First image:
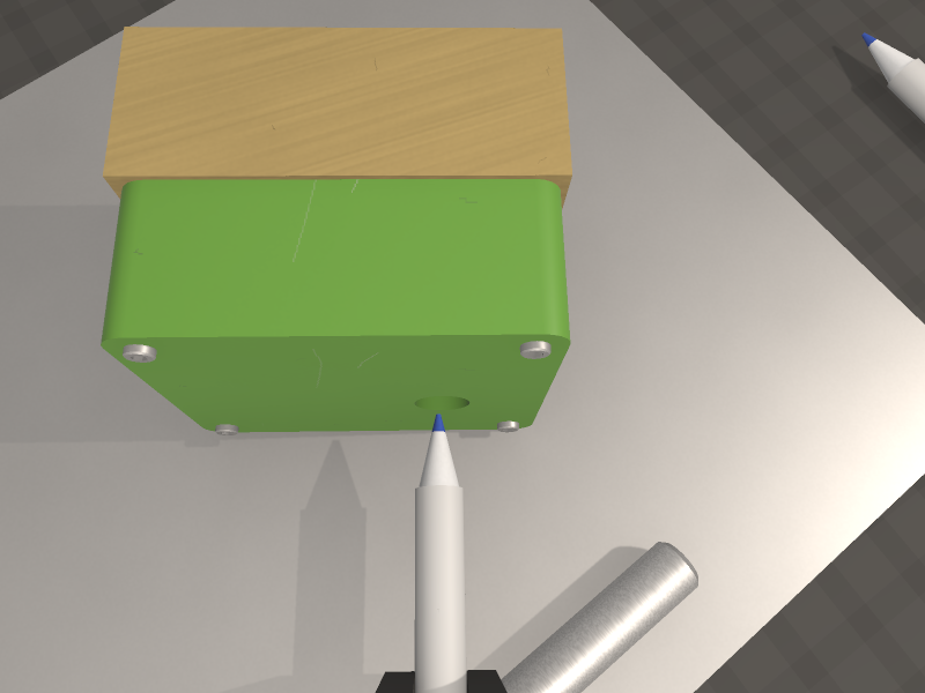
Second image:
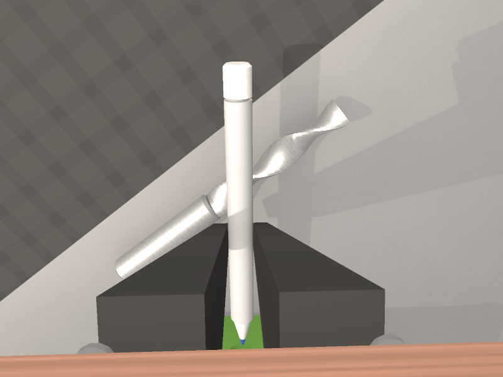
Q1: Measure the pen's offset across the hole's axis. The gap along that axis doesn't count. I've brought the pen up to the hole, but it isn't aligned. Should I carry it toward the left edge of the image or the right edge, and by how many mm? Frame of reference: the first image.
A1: The right edge, 0.8 mm

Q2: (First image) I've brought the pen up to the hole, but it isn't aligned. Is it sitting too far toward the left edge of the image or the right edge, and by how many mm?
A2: The left edge, 0.8 mm

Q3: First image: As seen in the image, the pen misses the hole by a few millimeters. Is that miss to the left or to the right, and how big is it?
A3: To the left, 0.8 mm

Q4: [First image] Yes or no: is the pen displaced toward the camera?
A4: No
